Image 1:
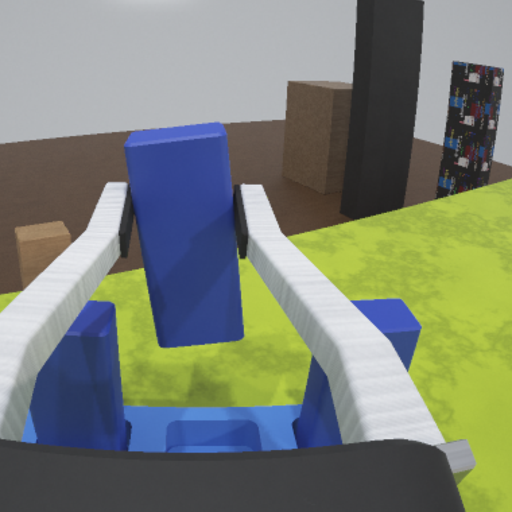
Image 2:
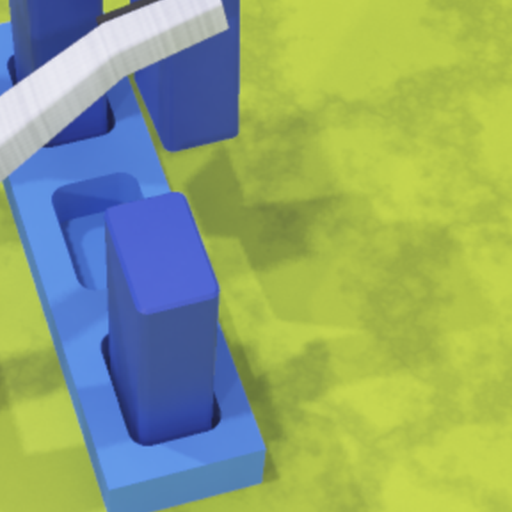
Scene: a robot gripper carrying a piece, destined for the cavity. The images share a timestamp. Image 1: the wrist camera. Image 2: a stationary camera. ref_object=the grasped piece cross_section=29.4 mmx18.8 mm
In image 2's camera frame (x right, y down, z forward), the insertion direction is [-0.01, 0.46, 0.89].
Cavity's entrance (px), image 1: (213, 442)
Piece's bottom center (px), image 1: (200, 330)
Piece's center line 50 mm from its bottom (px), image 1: (183, 197)
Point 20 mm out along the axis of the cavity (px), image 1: (216, 404)
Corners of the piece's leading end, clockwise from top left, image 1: (162, 320), (237, 312), (242, 340), (160, 348)
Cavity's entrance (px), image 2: (108, 230)
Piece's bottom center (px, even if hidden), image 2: (186, 106)
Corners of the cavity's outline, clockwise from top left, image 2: (47, 189), (133, 168), (170, 272), (81, 294)
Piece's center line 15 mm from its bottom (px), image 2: (184, 58)
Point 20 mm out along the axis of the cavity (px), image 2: (106, 182)
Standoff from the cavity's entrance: 35.5 mm
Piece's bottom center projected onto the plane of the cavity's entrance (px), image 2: (183, 195)
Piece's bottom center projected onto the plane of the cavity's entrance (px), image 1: (198, 402)

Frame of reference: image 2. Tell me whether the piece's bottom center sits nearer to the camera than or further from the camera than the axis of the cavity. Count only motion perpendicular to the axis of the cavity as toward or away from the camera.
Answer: Further

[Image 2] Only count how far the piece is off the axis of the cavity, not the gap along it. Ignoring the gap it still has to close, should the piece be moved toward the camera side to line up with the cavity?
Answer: Yes

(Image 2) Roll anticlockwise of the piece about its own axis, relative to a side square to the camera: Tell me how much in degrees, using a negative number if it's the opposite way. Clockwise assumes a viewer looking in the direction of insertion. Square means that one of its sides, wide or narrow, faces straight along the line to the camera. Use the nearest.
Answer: 16

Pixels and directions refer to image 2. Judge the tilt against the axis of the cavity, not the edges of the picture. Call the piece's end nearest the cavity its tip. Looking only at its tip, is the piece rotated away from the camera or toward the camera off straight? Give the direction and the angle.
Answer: Toward the camera, 7°

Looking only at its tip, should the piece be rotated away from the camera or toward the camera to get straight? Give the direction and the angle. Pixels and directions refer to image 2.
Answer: Away from the camera, 7°

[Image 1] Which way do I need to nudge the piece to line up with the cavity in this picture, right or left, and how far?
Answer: Right, 6.4 mm

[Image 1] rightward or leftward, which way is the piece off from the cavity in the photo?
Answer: leftward

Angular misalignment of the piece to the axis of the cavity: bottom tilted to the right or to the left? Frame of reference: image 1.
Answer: Right

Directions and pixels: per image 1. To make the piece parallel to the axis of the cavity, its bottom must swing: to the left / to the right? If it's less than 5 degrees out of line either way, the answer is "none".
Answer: Left
